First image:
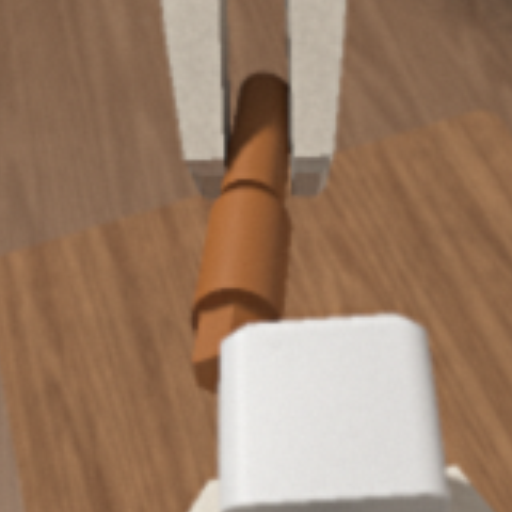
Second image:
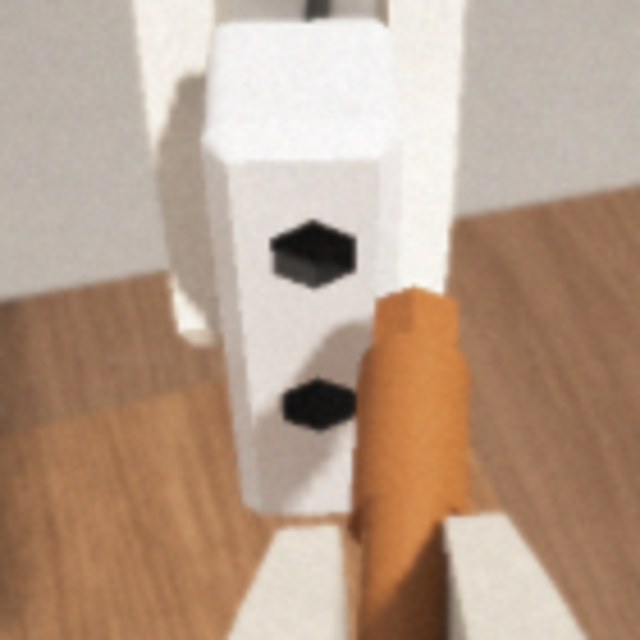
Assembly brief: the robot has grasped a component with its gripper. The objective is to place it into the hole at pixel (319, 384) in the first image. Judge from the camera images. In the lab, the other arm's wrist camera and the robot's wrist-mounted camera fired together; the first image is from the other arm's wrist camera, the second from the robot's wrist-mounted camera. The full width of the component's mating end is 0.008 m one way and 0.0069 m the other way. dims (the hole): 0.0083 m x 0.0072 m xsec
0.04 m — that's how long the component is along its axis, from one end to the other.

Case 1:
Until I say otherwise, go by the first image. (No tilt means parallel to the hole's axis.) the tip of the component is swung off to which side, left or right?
left
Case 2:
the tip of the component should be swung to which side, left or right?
right
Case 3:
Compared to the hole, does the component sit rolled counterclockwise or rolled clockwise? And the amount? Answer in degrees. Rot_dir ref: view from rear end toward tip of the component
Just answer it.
counterclockwise, 4°
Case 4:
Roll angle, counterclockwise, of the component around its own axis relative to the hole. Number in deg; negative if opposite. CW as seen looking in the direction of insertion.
4
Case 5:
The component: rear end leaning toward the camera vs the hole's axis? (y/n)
no
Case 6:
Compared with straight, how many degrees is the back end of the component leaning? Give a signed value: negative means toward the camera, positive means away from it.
+6°
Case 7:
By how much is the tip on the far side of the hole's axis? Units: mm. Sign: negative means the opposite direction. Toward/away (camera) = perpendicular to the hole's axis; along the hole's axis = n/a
4.2
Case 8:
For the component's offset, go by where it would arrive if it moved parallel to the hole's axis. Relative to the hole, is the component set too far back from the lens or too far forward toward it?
Too far back from the lens, 4.2 mm.
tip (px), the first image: (229, 377)
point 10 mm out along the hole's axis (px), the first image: (313, 293)
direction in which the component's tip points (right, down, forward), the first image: [-0.07, 0.78, -0.62]
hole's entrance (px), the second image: (313, 255)
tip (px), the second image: (415, 312)
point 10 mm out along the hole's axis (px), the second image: (316, 342)
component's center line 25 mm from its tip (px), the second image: (406, 580)
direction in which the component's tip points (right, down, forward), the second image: [0.05, -0.82, 0.57]
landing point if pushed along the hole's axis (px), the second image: (413, 283)
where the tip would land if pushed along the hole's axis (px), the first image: (229, 409)
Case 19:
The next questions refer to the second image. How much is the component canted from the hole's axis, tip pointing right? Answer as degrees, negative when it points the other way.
6
